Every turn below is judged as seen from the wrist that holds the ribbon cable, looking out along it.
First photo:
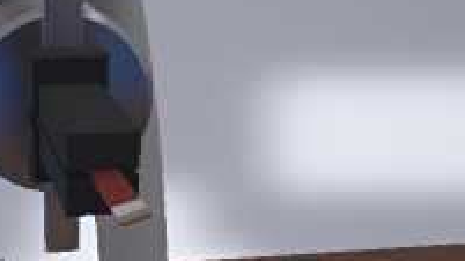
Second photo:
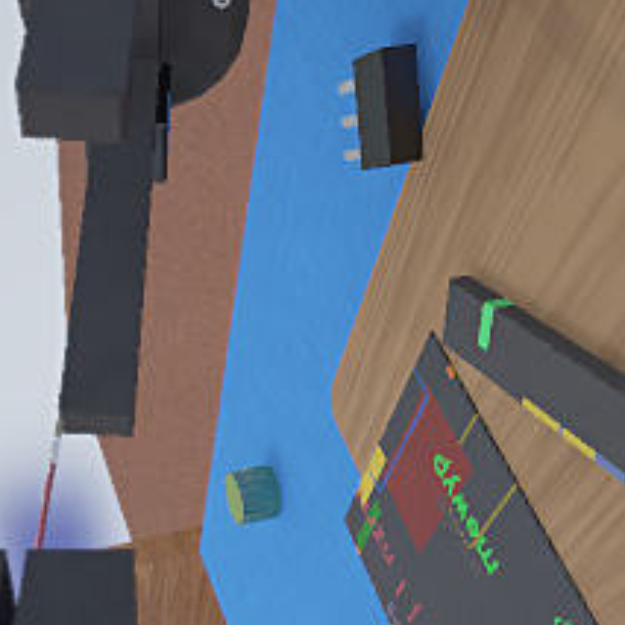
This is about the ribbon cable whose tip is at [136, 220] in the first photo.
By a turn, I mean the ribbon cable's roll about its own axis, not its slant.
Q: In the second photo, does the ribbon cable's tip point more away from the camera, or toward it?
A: Away

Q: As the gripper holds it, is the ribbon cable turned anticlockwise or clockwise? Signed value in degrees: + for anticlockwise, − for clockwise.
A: -14
